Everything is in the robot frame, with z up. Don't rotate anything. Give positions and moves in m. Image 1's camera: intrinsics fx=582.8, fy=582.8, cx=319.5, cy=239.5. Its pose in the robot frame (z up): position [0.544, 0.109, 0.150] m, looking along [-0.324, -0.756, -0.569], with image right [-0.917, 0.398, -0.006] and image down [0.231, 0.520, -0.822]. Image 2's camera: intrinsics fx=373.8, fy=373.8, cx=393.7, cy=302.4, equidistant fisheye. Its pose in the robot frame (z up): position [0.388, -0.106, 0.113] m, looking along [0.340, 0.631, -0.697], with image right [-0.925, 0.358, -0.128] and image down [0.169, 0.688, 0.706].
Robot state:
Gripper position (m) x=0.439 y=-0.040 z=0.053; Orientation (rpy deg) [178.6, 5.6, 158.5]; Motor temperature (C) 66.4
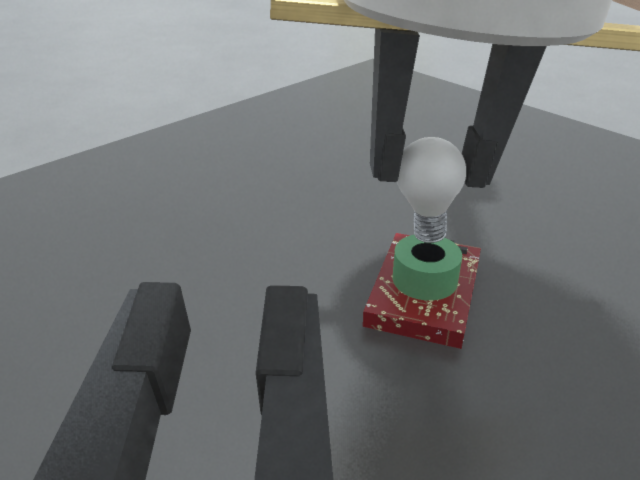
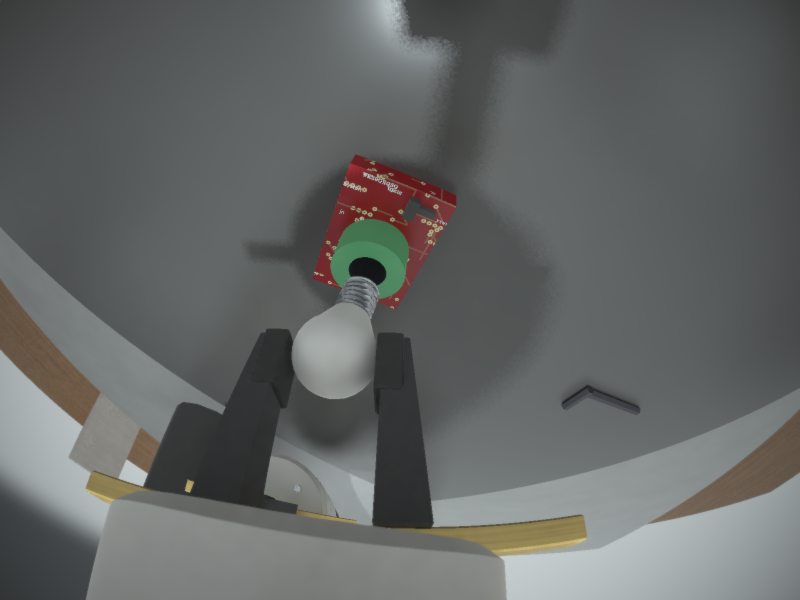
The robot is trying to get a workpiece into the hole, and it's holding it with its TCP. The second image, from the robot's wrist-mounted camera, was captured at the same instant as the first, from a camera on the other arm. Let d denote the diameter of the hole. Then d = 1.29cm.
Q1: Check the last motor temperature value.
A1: 66.4 C
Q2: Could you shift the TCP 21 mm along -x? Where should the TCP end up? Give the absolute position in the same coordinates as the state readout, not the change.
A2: x=0.418 y=-0.040 z=0.053
